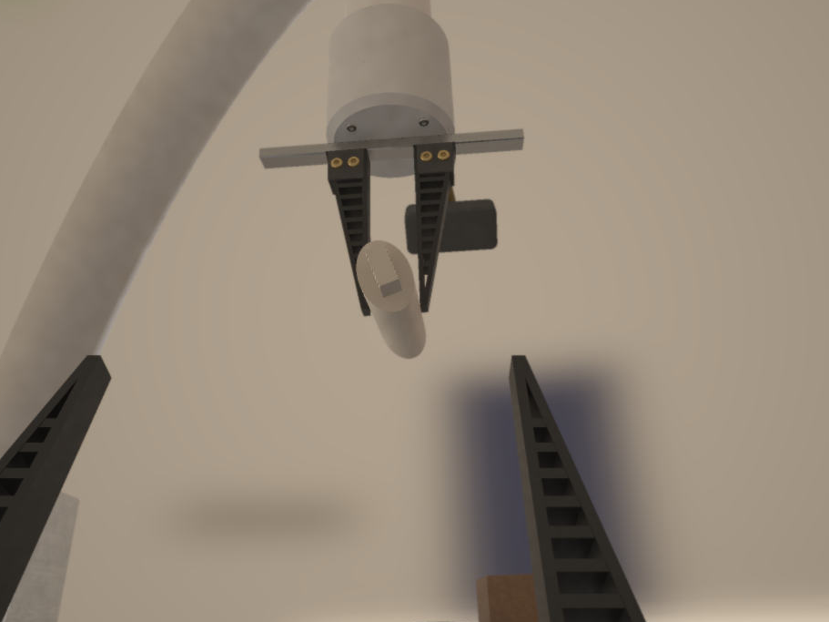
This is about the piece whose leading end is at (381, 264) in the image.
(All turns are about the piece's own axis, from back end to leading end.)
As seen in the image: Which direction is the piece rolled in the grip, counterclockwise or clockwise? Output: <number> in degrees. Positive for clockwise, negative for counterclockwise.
-20

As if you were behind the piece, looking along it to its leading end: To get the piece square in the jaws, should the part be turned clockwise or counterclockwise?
Counterclockwise

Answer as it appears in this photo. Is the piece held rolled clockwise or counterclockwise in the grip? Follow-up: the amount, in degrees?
Counterclockwise, 20 deg
